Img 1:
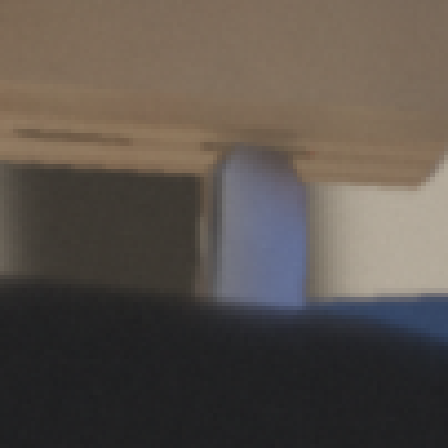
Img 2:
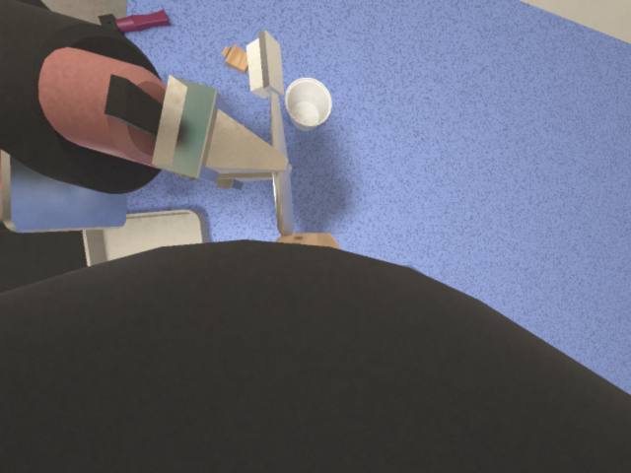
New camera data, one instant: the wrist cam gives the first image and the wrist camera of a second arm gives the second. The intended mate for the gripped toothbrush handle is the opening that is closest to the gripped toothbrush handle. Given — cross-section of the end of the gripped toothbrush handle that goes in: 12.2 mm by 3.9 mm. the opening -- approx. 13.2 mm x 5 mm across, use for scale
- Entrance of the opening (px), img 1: (257, 150)
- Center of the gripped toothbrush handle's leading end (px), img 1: (257, 149)
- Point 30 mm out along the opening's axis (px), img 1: (237, 414)
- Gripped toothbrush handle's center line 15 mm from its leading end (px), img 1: (252, 286)
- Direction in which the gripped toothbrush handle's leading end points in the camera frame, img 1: [0.03, -0.99, 0.15]
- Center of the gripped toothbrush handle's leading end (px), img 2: (286, 235)
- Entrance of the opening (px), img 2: (298, 238)
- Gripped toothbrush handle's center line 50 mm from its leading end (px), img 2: (278, 136)
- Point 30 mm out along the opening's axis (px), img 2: (297, 179)
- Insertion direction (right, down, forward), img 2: [0.00, 0.99, 0.14]
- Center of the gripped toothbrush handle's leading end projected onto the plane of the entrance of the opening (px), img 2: (286, 238)
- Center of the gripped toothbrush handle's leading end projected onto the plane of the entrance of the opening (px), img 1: (258, 138)
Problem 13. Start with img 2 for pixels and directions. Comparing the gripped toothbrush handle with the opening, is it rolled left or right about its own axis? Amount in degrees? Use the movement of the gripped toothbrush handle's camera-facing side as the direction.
Left, 29.6 degrees
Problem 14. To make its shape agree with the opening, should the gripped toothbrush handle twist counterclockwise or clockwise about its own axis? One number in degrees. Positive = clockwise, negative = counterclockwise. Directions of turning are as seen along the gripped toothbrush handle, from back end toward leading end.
-29.6
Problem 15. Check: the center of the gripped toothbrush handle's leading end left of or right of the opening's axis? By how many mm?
Left, 5.8 mm
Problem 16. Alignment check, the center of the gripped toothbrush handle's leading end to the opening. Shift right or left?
Right
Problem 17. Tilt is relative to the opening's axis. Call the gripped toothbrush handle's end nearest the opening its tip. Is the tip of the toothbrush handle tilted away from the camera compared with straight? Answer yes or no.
no
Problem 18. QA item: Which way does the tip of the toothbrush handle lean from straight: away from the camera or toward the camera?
The tip leans 2.8° toward the camera.
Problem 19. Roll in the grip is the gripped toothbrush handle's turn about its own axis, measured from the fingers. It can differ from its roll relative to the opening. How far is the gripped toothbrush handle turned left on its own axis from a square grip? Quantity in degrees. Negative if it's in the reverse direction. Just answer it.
29.6
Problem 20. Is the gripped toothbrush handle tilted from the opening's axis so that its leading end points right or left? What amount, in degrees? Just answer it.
Right, 4.0 degrees
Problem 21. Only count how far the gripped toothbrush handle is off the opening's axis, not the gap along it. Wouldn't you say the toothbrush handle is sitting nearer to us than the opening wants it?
No
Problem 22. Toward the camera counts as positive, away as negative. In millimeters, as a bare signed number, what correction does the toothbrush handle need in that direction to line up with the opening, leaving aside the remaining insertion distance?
0.9
